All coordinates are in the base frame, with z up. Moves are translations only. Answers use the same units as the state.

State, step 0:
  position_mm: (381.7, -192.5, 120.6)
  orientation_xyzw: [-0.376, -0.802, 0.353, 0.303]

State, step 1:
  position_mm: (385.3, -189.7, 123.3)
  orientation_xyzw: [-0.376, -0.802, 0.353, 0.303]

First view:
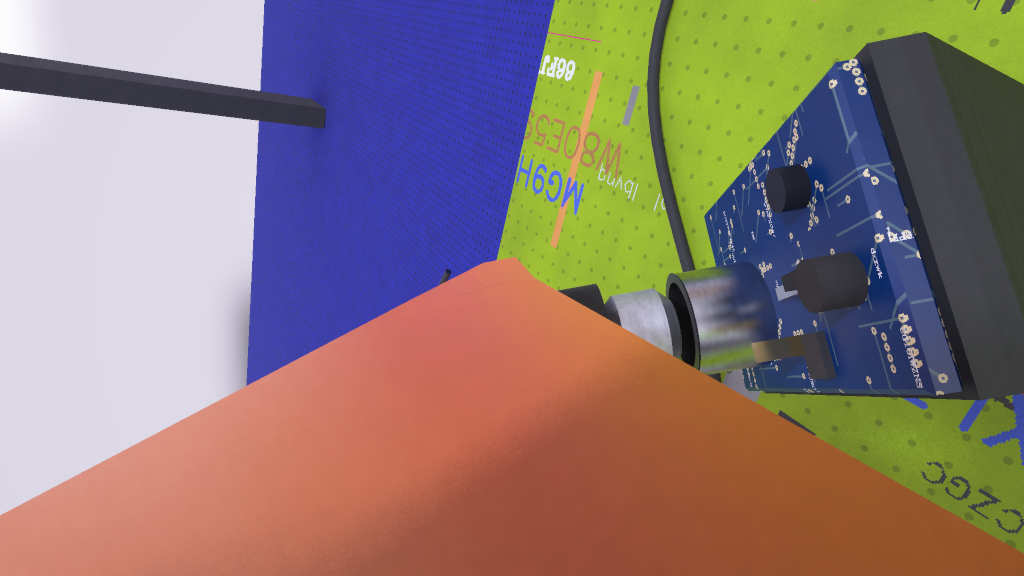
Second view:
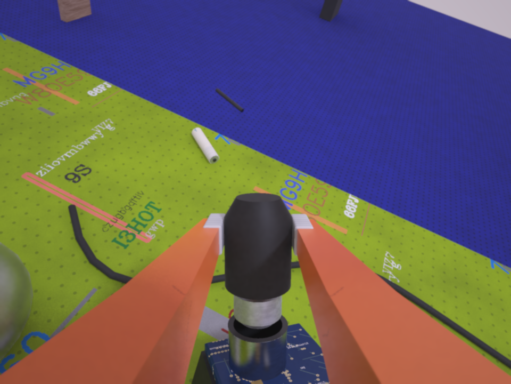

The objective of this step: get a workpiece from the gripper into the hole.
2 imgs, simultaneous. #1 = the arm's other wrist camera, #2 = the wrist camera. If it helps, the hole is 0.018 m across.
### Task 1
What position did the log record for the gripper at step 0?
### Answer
(381.7, -192.5, 120.6)
